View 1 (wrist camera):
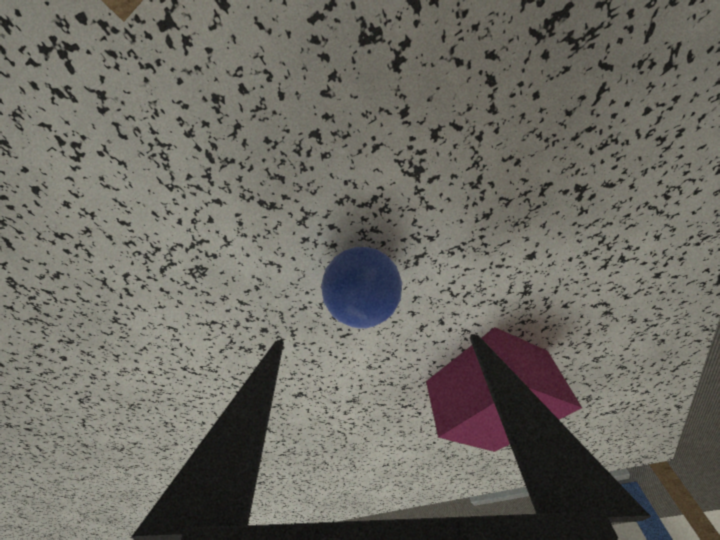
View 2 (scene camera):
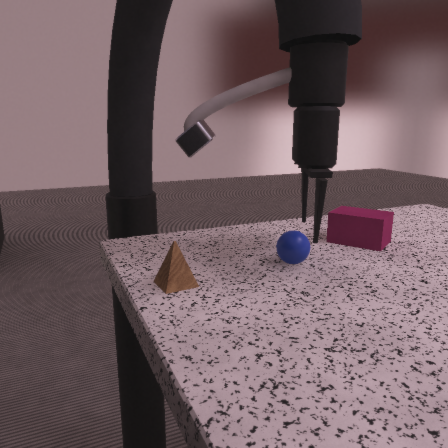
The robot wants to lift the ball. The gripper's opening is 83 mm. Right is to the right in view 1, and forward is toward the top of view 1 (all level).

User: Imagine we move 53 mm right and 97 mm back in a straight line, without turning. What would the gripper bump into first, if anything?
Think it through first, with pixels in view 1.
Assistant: Path of the gripper's tip: (377, 338) to (453, 433)
Height above the table: 34 mm to 34 mm
After 48 mm, a finger hits the plastic block at (506, 395).
Answer: The plastic block
